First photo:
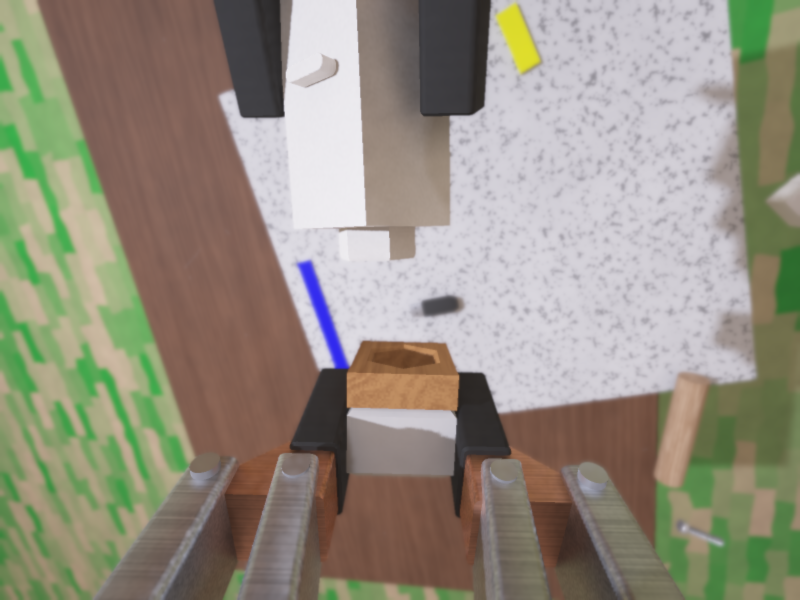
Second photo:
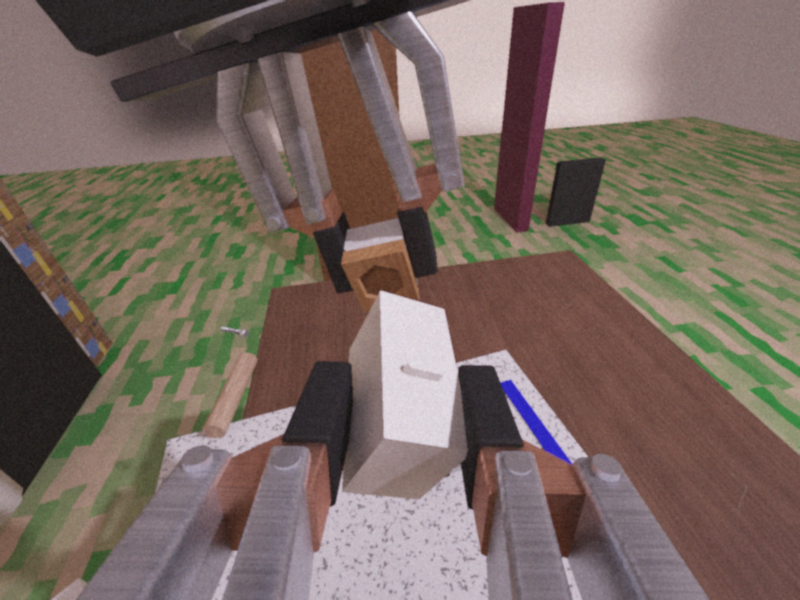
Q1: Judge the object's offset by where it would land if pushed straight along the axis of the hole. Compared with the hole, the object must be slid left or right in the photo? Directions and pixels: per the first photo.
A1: Right

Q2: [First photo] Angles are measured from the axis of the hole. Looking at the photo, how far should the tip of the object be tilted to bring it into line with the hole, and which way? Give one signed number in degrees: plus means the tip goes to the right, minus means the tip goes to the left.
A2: -3°

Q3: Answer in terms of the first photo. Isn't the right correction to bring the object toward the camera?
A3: No

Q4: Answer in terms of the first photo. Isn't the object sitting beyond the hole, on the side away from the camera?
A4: No

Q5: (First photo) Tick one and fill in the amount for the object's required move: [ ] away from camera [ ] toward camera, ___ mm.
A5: Away from camera, 5.0 mm
